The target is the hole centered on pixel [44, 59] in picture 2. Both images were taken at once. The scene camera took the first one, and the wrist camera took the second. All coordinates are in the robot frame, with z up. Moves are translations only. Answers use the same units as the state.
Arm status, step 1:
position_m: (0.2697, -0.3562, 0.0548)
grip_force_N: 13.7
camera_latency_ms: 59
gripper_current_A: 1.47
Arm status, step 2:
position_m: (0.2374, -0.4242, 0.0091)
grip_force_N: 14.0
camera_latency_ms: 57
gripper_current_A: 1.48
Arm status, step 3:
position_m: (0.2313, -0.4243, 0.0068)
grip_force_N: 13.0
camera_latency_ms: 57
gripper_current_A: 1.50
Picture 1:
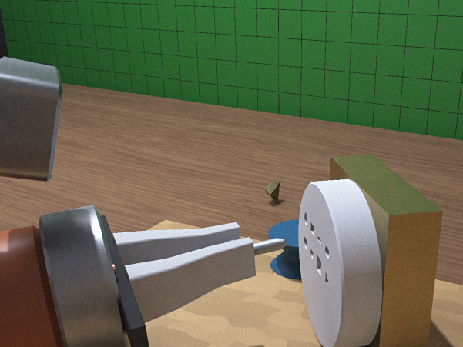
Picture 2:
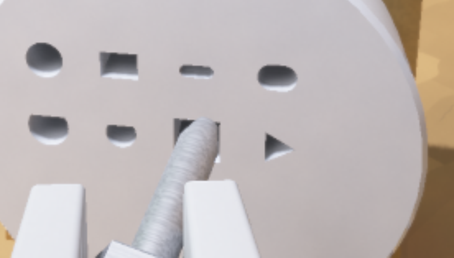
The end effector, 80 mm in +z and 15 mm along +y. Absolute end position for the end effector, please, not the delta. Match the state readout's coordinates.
(0.2313, -0.4093, 0.0868)
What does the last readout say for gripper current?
1.50 A
